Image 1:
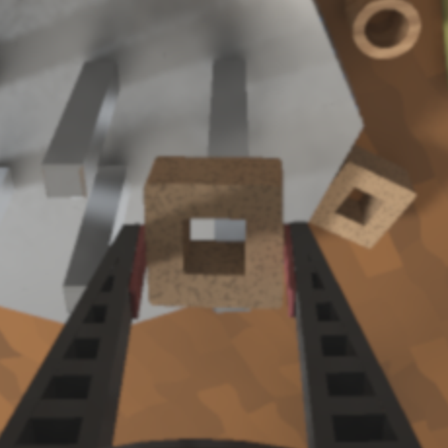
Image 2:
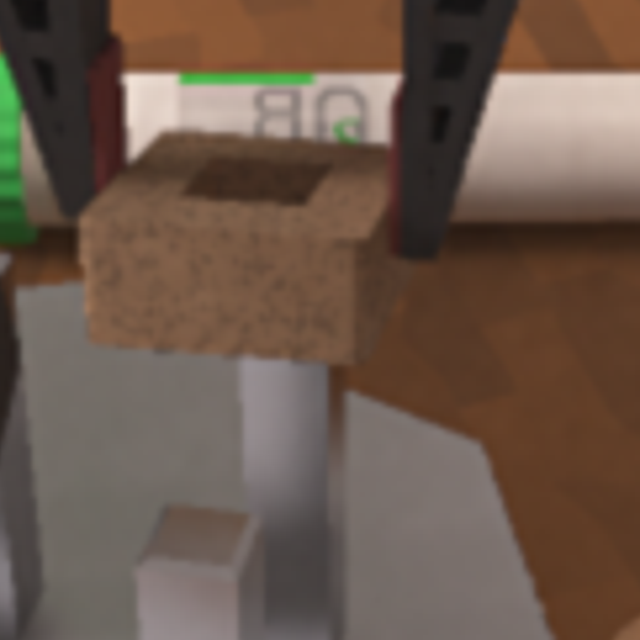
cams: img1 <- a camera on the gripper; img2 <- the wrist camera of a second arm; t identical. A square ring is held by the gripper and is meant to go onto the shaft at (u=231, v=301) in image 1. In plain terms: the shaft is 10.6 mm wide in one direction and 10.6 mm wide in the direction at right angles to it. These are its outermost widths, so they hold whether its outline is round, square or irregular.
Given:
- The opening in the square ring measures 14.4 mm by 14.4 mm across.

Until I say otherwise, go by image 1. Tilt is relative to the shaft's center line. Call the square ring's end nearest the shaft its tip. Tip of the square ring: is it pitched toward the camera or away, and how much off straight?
Away, 12°
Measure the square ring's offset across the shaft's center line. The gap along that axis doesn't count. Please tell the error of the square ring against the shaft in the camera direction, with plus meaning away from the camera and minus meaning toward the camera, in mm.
-35 mm
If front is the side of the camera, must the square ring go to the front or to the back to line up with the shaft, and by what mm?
To the back, 35 mm.
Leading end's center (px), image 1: (219, 214)
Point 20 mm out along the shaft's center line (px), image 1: (231, 363)
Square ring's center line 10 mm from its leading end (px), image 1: (215, 235)
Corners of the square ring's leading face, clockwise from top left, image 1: (153, 155), (282, 157), (281, 271), (158, 268)
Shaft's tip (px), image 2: (199, 534)
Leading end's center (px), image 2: (260, 302)
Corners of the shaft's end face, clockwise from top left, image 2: (171, 503), (250, 513), (229, 566), (147, 556)
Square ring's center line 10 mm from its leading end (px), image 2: (258, 221)
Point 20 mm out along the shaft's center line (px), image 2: (192, 381)
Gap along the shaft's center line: 5 mm
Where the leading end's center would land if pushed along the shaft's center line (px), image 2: (261, 336)
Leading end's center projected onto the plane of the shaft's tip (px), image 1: (219, 201)
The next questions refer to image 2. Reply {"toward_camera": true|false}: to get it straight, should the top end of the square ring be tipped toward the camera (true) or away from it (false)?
{"toward_camera": true}
